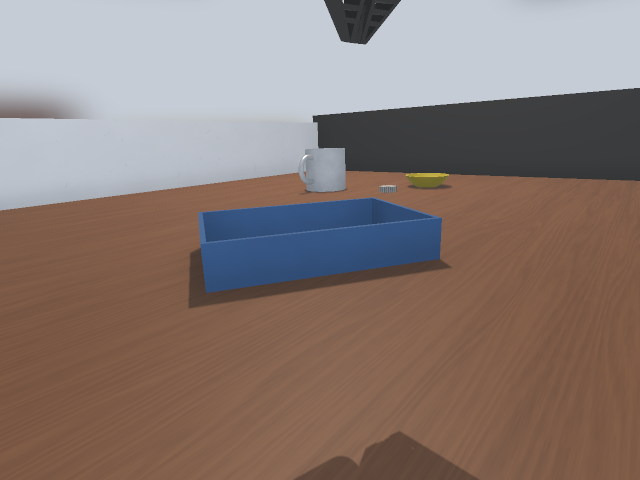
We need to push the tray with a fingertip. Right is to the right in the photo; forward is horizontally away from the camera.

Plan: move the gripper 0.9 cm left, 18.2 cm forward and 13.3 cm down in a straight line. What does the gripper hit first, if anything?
The tray
